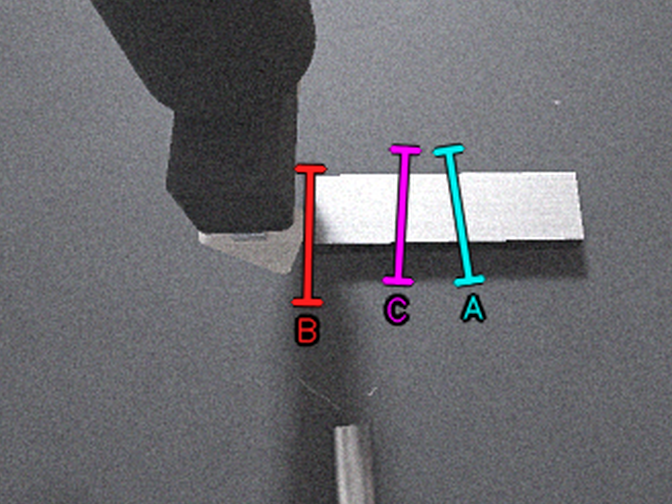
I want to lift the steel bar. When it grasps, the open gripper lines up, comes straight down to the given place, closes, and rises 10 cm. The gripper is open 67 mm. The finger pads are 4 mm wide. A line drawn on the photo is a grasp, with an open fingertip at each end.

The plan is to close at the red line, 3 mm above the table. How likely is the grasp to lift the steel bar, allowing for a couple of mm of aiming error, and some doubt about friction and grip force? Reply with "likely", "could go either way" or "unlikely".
unlikely
